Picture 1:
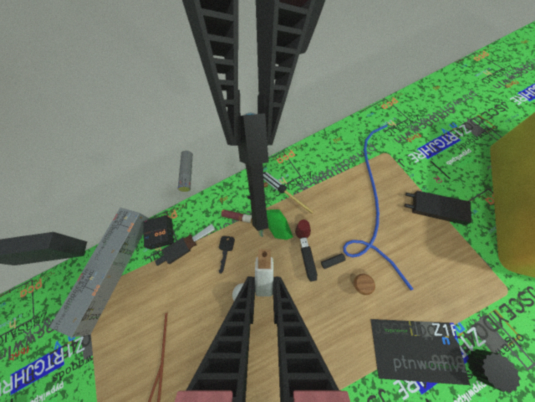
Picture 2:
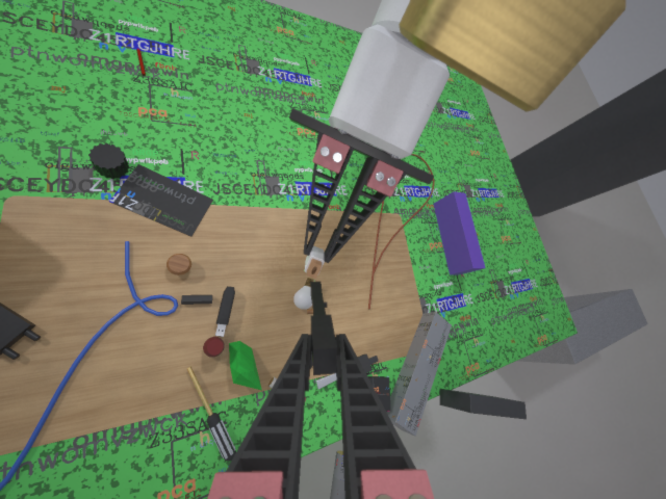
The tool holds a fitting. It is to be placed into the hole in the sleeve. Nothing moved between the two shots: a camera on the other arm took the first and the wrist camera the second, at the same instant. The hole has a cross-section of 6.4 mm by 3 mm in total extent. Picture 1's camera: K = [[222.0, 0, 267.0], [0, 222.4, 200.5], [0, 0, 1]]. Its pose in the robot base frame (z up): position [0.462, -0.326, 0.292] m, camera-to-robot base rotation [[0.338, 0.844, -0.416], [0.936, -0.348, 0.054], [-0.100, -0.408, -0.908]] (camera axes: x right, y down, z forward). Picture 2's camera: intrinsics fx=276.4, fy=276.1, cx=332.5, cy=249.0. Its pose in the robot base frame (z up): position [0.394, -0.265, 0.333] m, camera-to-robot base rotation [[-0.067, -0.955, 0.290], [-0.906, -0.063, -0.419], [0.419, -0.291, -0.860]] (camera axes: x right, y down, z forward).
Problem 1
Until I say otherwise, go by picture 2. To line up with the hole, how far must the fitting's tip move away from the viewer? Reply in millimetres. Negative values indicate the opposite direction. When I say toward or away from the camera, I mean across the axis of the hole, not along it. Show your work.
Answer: Picture 2: tip at [315, 282], hole at [314, 270]
Picture 1: tip at [261, 234], hole at [264, 254]
Let g be the gap along the axis, d the offset away from picture 2's camera, and s the offset to the right in picture 2
s ≈ 1.1 mm
In picture 2 it looks 7.7 mm out along the axis: 0.47 g + 0.88 d - 0.01 s = 7.7
In picture 1 it looks 10.5 mm out along the axis: 0.84 g + 0.51 d - 0.18 s = 10.5
Solving: g = 11.0 mm, d = 2.9 mm
Answer: -2.9
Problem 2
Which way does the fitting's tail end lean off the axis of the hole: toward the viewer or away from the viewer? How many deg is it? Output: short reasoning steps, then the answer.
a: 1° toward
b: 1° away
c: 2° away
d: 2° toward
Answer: If it were straight, the fitting would be seen about 31° from end-on
It's seen about 33° from end-on
Its tail end leans 33 - 31 = 2° away from the viewer, so its tip points toward the viewer
Answer: c
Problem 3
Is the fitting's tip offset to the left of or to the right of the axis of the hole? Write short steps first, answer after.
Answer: Tip at [315, 282], hole at [314, 270]
Gap along the axis ≈ 10.9 mm
Pushed straight in, it lands at [315, 274]
Its miss has a component of 1.6 px to the right
Scale that way ≈ 1.51 px/mm
Offset = 1.6 / 1.51 = 1.1 mm
Answer: Right
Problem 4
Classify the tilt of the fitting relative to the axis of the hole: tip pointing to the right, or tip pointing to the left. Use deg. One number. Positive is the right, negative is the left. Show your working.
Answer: Tip at [315, 282]
50 mm back along its center line: [322, 340]
If it were straight, that would be at [312, 338]
The difference has a component of 9.8 px to the right
At about 2.14 px/mm, that's 9.8 / 2.14 = 4.6 mm
Its tail end leans asin(4.6 / 50) = 5° that way, so its tip points to the left
Answer: -5
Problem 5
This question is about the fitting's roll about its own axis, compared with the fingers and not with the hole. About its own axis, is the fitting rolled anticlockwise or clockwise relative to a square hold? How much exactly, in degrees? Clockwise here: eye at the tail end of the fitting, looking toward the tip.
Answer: Can't tell exactly from this view: somewhere between 18° clockwise and 15° anticlockwise. I'd look again from closer, or from another side.
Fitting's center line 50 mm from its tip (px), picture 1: [251, 143]
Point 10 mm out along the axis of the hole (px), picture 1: [264, 238]
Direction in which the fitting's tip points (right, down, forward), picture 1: [0.08, 0.94, 0.34]
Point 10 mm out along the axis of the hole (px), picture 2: [313, 278]
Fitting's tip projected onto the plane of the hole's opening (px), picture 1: [261, 251]
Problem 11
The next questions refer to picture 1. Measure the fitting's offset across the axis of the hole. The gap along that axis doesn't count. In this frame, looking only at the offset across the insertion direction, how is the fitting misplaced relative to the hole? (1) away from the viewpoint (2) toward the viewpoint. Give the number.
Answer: 1
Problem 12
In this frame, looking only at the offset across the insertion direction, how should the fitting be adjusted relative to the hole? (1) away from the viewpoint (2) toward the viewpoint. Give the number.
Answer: 2
